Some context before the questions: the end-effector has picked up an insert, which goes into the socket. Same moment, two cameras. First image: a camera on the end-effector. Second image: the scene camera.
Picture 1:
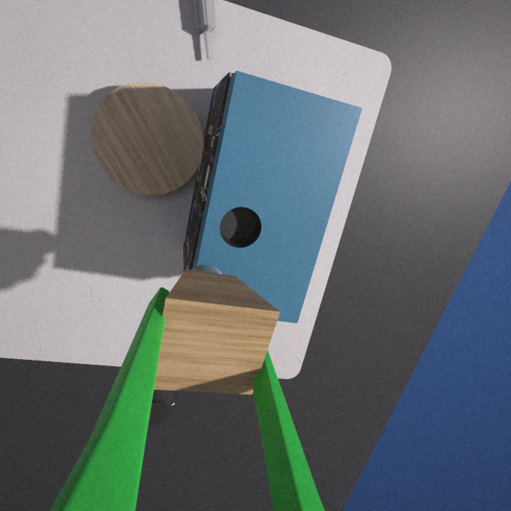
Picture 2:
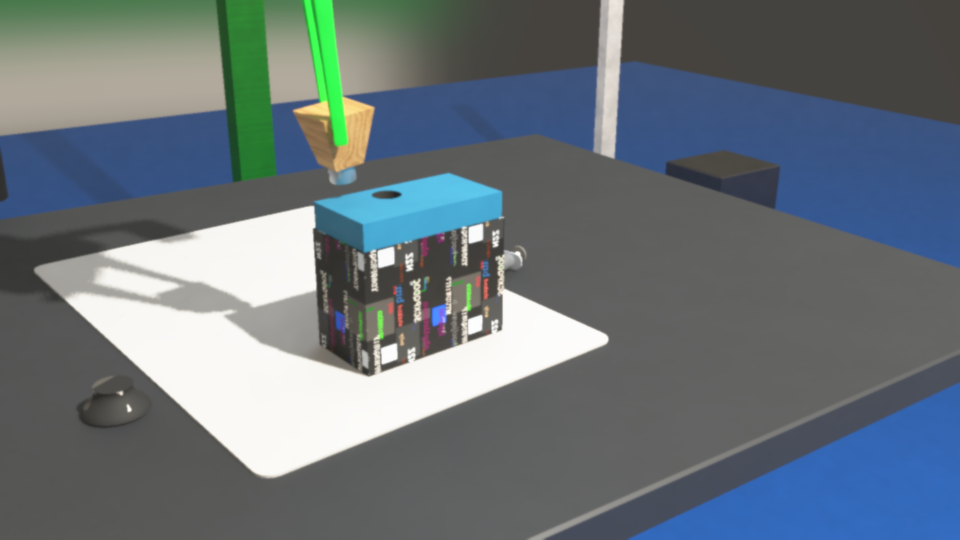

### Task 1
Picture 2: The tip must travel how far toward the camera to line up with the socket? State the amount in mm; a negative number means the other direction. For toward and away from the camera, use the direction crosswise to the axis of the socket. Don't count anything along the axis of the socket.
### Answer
-2

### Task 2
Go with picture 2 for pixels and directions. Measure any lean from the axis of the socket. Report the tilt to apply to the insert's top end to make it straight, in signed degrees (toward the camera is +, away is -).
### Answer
-5°

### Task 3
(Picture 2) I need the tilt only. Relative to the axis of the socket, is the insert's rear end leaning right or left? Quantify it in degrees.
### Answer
left, 5°

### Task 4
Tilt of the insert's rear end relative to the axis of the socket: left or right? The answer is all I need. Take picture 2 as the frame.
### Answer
left
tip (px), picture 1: [204, 280]
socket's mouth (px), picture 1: [240, 227]
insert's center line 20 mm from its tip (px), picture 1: [207, 305]
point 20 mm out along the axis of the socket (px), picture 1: [248, 240]
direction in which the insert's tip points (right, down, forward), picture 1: [-0.18, -0.44, 0.88]
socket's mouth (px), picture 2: [386, 194]
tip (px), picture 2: [343, 180]
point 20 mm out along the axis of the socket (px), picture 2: [385, 165]
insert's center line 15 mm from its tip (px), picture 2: [340, 158]
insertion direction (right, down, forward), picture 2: [-0.01, 0.93, 0.36]
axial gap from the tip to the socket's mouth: 11 mm
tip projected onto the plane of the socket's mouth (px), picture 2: [344, 196]
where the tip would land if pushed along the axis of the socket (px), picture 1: [202, 271]

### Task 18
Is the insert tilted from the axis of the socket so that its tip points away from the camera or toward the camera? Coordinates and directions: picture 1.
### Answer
toward

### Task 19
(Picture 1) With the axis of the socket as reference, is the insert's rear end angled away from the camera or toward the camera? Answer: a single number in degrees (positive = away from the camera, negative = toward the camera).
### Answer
6
